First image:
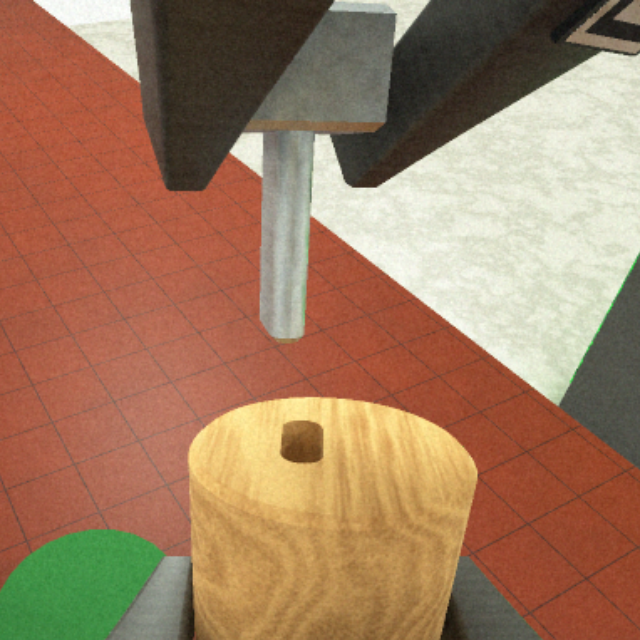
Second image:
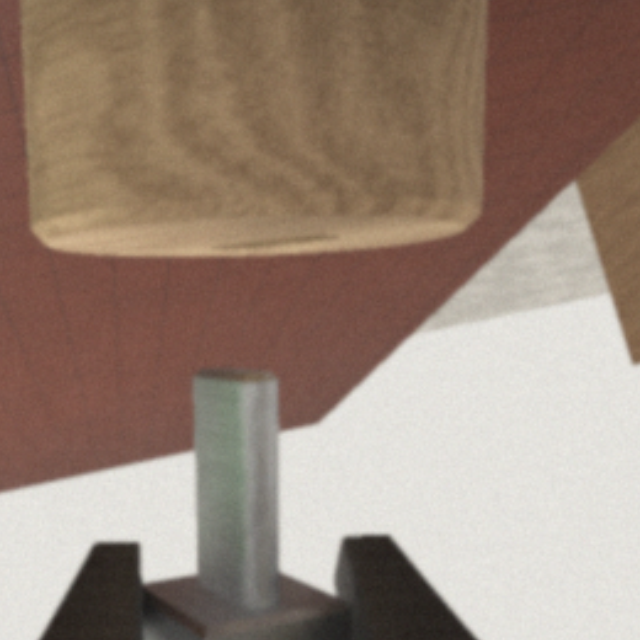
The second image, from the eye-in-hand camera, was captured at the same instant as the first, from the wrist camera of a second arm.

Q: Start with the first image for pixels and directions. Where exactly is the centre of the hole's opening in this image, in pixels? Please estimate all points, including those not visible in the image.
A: (302, 440)

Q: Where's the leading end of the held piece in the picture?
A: (280, 332)

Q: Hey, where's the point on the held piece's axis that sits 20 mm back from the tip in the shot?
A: (285, 194)

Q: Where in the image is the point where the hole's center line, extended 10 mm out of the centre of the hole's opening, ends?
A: (306, 379)

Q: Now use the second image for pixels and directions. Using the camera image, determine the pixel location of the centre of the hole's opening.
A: (271, 242)

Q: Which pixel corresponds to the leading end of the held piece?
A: (233, 370)

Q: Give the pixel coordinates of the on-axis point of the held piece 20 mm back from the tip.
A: (236, 531)

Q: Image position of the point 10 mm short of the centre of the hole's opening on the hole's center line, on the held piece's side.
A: (272, 338)

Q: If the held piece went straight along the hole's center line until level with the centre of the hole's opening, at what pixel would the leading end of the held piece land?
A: (232, 252)

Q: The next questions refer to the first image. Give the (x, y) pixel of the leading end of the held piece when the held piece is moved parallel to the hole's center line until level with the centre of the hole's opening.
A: (277, 412)

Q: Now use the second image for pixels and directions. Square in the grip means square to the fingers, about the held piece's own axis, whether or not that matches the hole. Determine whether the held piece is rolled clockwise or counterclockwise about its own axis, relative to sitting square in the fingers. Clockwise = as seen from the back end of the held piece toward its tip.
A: Clockwise

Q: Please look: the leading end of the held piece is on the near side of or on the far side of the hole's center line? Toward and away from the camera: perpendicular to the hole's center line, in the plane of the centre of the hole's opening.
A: Far side

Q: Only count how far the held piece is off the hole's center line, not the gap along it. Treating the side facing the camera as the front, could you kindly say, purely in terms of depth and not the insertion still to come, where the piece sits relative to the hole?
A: Behind it

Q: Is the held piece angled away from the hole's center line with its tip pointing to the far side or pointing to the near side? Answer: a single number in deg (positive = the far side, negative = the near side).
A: -0.7

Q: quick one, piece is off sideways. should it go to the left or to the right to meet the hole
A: to the right

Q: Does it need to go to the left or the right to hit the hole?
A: right

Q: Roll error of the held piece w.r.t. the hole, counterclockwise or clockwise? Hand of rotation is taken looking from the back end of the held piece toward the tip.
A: Counterclockwise

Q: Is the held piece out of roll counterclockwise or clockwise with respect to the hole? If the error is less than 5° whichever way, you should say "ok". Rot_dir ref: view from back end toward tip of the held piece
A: Counterclockwise

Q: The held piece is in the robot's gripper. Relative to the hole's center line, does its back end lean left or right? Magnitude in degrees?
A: 0.1° left

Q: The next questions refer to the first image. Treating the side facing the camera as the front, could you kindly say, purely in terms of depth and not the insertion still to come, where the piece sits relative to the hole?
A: Behind it

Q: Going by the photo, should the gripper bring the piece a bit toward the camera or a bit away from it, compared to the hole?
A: A bit toward the camera, 10.9 mm.
